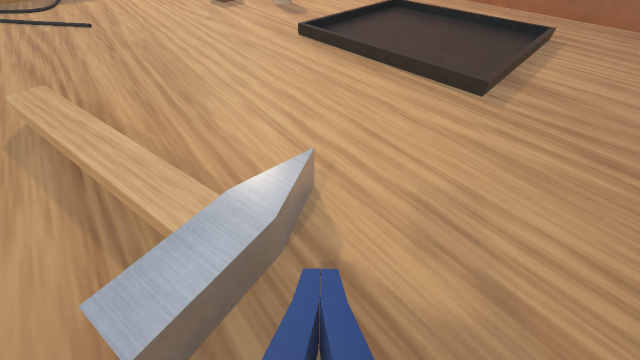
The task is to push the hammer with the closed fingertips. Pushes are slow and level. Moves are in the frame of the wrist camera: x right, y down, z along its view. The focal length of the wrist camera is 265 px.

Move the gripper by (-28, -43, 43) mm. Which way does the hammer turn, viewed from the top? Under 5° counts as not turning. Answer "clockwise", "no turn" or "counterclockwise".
counterclockwise
